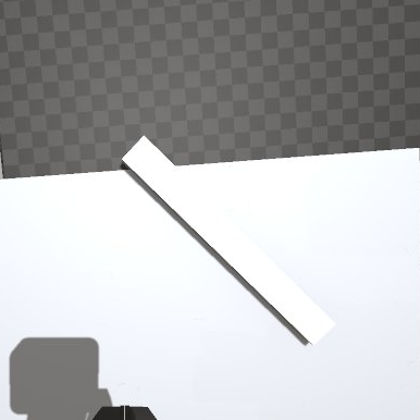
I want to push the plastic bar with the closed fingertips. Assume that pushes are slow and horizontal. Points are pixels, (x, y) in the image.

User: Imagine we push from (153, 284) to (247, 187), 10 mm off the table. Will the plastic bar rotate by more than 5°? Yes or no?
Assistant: Yes
